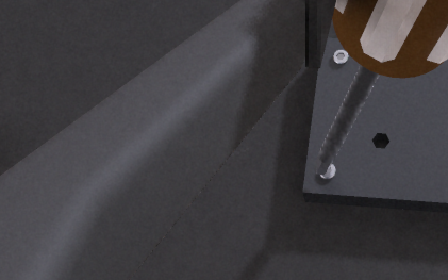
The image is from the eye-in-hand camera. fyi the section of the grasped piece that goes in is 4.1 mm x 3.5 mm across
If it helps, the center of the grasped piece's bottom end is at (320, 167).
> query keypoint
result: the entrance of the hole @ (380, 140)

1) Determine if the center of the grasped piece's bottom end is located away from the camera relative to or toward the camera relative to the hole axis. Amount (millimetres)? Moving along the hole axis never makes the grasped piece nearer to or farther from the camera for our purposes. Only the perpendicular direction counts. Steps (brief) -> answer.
Leading end at (320, 167), hole at (380, 140)
Gap along the axis ≈ 4.2 mm
Pushed straight in, it lands at (322, 172)
Its miss has a component of 24.8 px toward the camera
Scale that way ≈ 3.91 px/mm
Offset = 24.8 / 3.91 = 6.3 mm
So: Toward, 6.3 mm

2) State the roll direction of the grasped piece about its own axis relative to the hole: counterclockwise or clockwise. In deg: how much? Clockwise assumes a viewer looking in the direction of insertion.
Counterclockwise, 1°

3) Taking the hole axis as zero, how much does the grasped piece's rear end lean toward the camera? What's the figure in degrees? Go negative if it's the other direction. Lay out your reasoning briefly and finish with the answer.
Leading end at (320, 167)
50 mm back along its center line: (358, 93)
If it were straight, that would be at (305, 90)
The difference has a component of 7.4 px toward the camera
At about 4.75 px/mm, that's 7.4 / 4.75 = 1.6 mm
Its rear end leans asin(1.6 / 50) = 2° that way, so its leading end points away from the camera
So: 2

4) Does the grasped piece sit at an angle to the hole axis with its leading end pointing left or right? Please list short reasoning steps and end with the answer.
Leading end at (320, 167)
50 mm back along its center line: (358, 93)
If it were straight, that would be at (305, 90)
The difference has a component of 52.0 px right
At about 5.1 px/mm, that's 52.0 / 5.1 = 10.2 mm
Its rear end leans asin(10.2 / 50) = 12° that way, so its leading end points left
So: Left
